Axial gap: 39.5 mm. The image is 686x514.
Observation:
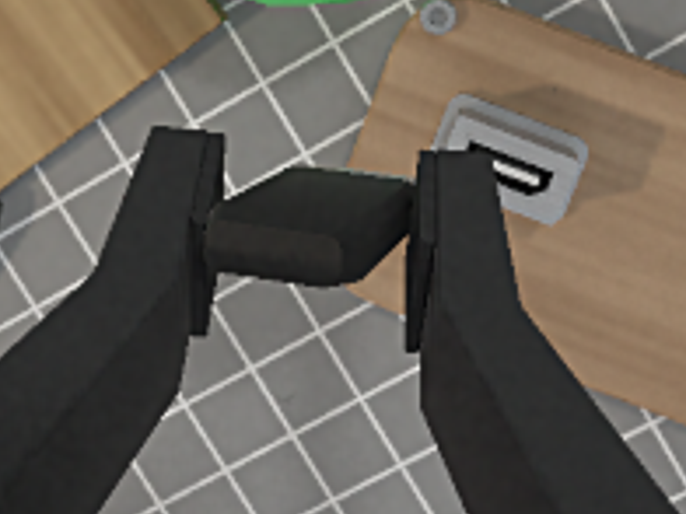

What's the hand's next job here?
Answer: Tilt the held HDMI connector's tail end 7° to the right and 2° toward the bottom of the picture, pivoting on its leading end. Twist it 15° clockwise, as seen from its tail end. Shift the held HDMI connector 18.6 mm to the right and 5.6 mm toward the bottom of the picture. Then guide it straight in.

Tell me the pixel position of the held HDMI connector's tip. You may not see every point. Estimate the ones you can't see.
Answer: (365, 186)

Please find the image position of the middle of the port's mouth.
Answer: (506, 170)

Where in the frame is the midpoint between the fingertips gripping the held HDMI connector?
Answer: (318, 198)

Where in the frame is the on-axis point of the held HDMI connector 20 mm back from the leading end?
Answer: (326, 215)

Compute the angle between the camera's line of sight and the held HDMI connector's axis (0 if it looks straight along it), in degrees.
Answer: 17

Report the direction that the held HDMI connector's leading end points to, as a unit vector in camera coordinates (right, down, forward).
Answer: [0.20, -0.12, 0.97]

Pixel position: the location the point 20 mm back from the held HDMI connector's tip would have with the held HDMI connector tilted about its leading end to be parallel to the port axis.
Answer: (347, 223)

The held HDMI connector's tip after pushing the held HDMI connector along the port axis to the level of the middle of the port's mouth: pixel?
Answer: (391, 135)
